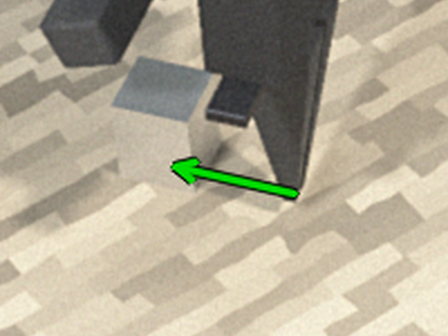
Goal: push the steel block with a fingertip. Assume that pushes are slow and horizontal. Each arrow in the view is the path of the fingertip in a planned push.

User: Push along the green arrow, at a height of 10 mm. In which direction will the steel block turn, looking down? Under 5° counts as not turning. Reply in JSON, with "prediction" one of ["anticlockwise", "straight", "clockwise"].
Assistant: {"prediction": "clockwise"}
